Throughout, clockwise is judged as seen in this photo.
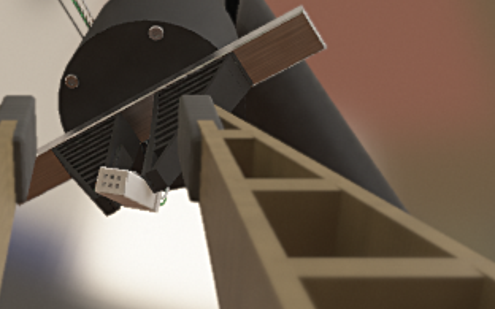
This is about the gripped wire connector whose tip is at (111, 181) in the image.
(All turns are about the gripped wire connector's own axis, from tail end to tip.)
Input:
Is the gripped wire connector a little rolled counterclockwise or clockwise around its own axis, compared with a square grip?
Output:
clockwise
